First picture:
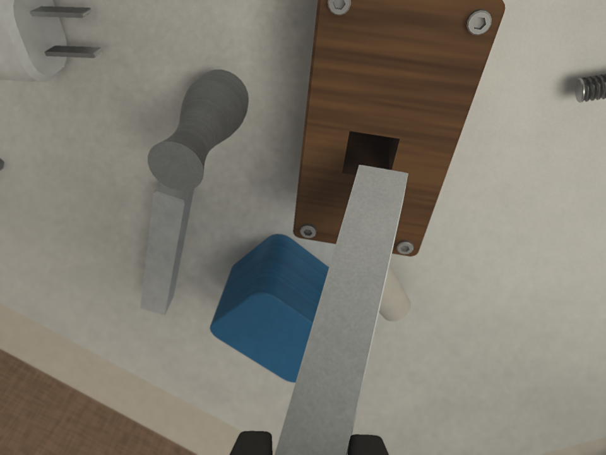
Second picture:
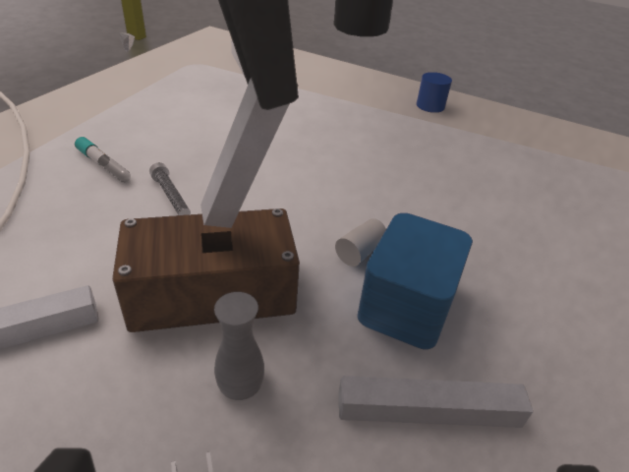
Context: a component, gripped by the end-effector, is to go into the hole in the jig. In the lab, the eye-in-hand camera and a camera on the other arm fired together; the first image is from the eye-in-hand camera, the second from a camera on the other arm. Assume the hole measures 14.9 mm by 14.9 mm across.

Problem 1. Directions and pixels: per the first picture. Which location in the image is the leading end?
(382, 181)
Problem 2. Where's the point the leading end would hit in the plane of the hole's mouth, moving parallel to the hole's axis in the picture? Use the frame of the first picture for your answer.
(382, 159)
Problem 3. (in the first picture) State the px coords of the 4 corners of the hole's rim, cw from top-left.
(349, 130), (399, 138), (388, 180), (341, 173)
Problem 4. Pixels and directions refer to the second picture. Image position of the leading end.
(215, 217)
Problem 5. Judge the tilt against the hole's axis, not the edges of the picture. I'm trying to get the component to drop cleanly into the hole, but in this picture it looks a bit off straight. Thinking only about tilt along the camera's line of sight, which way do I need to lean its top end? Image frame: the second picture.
Away from the camera
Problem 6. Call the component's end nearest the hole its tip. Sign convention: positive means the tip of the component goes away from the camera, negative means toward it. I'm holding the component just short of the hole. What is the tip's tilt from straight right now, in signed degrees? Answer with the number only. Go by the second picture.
7
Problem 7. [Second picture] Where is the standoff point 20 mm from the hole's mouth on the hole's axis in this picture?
(214, 209)
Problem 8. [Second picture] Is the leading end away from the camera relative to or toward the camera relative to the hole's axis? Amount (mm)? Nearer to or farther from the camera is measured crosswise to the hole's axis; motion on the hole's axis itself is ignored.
4.0 mm away
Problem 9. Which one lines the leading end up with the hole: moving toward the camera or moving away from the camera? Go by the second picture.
toward
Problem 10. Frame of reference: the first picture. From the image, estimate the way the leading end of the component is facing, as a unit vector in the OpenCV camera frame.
[0.28, -0.83, 0.48]
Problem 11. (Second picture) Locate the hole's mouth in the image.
(216, 241)
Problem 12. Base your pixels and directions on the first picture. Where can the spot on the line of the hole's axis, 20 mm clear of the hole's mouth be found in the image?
(367, 194)
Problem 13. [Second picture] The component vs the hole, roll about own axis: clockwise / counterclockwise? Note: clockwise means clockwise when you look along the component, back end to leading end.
counterclockwise
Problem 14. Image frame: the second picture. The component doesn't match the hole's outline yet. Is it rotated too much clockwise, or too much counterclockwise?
It's rotated too much counterclockwise.
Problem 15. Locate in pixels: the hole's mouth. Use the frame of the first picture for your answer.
(369, 156)
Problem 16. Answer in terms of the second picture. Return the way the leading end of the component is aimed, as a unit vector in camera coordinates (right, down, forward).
[-0.42, 0.65, 0.63]
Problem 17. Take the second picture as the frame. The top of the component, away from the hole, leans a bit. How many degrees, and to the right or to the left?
20° to the right
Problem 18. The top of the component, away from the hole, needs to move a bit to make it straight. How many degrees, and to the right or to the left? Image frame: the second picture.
20° to the left
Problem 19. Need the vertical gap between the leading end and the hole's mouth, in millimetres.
12.2
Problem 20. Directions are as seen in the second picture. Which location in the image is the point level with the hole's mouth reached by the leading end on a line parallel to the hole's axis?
(216, 236)
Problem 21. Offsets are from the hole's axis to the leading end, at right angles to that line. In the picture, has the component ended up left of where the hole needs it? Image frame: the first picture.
No
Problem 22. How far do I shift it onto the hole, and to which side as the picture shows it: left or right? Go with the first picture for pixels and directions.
3.9 mm to the left
